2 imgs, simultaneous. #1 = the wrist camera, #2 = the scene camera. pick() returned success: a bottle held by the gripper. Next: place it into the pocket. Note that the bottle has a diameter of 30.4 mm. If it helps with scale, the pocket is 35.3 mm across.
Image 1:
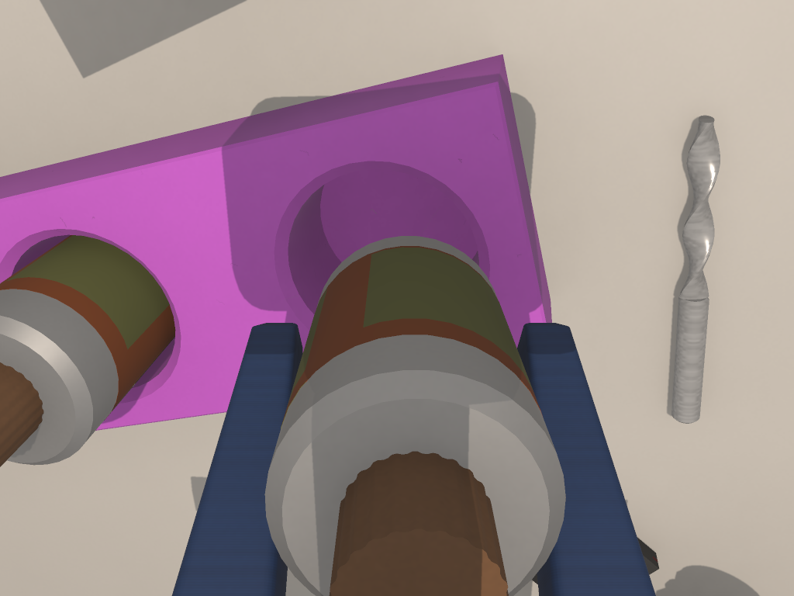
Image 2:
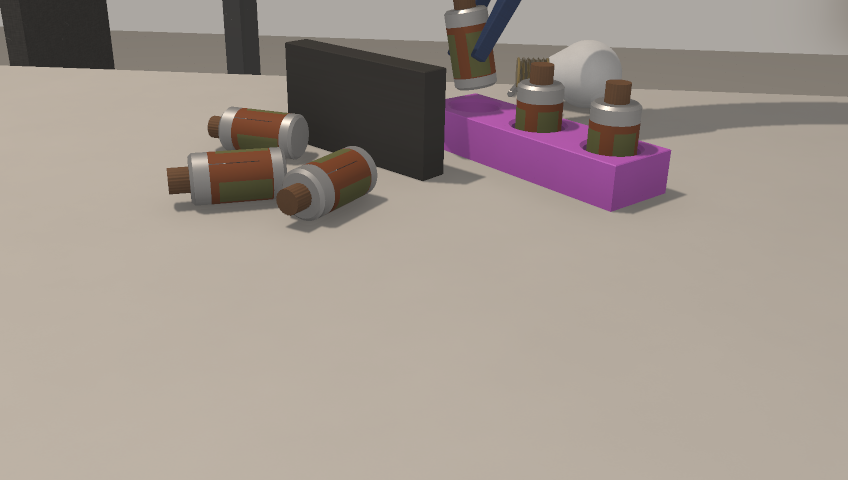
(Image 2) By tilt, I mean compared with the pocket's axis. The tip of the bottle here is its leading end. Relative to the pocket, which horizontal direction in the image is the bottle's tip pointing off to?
Right
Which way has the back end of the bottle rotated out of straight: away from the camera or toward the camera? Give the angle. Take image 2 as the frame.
Away from the camera, 4.1°
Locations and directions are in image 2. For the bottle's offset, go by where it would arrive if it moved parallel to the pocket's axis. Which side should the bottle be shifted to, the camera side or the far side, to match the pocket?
The camera side, 7.9 mm.
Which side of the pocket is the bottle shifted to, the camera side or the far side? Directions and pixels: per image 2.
The far side, 7.9 mm.
